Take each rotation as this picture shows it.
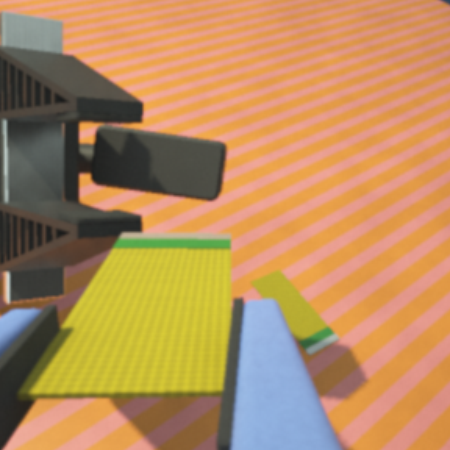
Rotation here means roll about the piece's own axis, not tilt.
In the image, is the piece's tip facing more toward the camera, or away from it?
away
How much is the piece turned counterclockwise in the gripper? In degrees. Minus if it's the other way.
-3
